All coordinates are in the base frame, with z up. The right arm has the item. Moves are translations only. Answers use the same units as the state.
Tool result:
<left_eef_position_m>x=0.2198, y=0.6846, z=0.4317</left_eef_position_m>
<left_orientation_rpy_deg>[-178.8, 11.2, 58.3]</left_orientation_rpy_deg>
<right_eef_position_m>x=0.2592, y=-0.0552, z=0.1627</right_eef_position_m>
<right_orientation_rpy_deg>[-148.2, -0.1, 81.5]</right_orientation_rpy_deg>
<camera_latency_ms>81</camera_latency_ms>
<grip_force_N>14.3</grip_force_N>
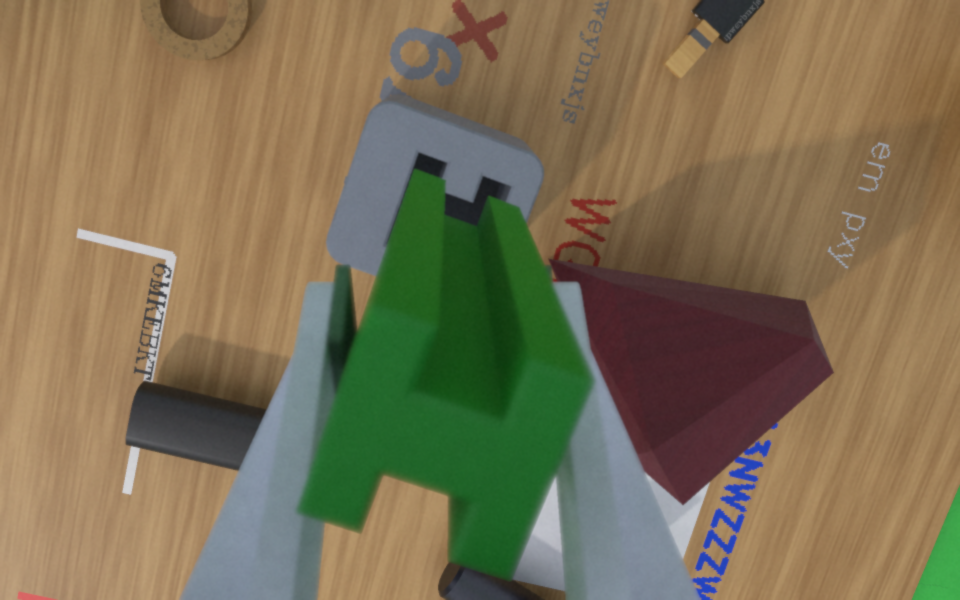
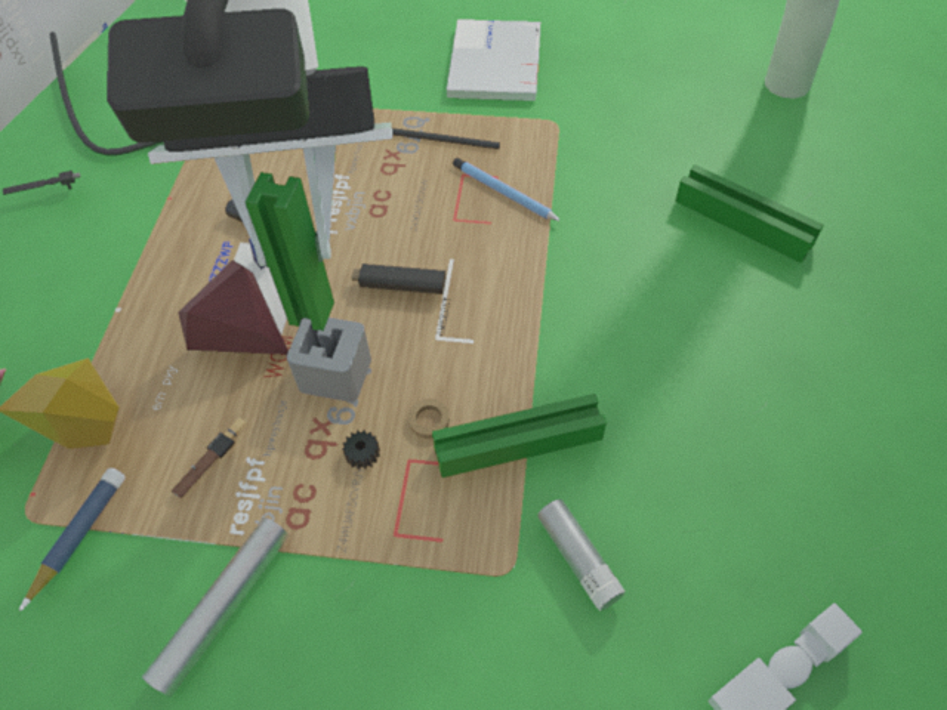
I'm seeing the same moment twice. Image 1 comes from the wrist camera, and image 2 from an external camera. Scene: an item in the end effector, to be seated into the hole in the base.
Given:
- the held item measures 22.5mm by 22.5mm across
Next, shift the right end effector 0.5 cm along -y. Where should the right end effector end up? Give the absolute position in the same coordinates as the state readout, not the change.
x=0.2592, y=-0.0602, z=0.1627
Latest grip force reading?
14.3 N
